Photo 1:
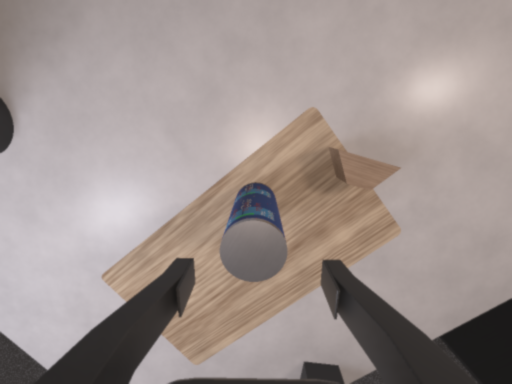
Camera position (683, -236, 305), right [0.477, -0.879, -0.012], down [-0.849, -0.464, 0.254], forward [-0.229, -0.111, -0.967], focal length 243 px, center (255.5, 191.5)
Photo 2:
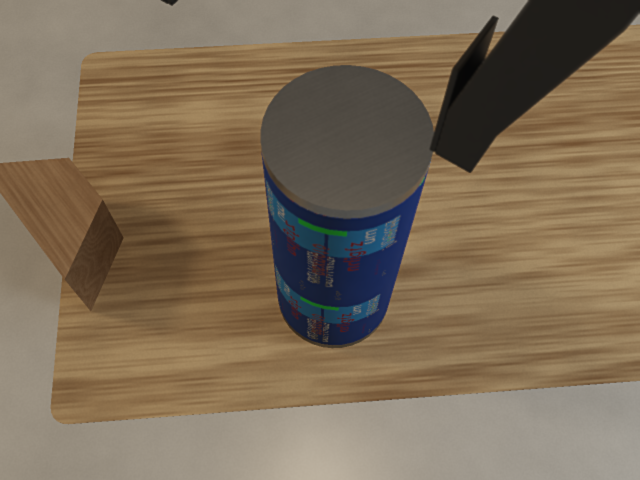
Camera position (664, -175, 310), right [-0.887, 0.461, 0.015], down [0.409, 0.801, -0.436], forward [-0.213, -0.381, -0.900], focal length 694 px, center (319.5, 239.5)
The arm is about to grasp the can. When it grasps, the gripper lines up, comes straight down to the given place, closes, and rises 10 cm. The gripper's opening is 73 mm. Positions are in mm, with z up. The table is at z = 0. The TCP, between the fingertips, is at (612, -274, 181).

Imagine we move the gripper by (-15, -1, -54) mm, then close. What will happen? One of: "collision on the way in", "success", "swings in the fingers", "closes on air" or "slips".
success
